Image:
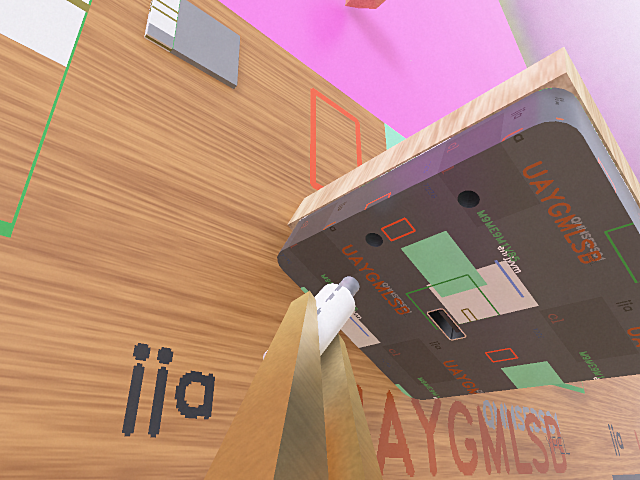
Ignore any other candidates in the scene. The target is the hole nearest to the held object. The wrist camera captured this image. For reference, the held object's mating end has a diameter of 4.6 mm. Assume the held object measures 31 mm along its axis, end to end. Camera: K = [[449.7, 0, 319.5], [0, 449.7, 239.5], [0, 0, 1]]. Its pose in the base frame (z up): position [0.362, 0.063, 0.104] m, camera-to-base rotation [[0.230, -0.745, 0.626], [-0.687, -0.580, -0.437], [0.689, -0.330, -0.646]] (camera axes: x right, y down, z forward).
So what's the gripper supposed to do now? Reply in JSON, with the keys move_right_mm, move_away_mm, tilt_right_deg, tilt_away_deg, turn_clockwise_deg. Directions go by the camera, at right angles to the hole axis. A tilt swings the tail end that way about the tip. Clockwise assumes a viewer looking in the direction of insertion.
{"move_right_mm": 1.0, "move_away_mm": -2.8, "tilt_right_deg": 11, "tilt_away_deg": 7, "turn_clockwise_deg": 0}
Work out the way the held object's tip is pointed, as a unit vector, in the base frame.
[0.92, -0.39, 0.02]
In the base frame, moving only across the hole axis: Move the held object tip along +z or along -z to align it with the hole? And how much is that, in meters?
+z, 0.0029 m
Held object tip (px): (351, 284)
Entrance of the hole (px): (374, 239)
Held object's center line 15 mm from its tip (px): (321, 319)
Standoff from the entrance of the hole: 0.0149 m
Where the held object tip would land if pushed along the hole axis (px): (367, 245)
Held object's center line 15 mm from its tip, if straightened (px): (331, 330)
